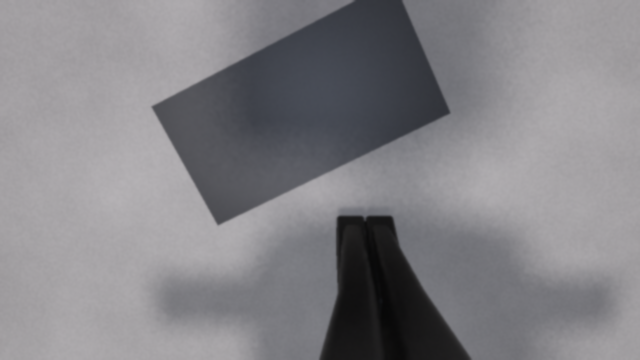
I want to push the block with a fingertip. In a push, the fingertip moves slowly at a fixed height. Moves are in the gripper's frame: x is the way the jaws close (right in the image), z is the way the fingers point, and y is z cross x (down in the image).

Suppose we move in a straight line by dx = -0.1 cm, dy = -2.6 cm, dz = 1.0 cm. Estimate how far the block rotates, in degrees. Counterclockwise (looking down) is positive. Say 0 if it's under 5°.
26

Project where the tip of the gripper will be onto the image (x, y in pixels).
(363, 113)

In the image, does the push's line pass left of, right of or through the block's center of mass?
Right of it
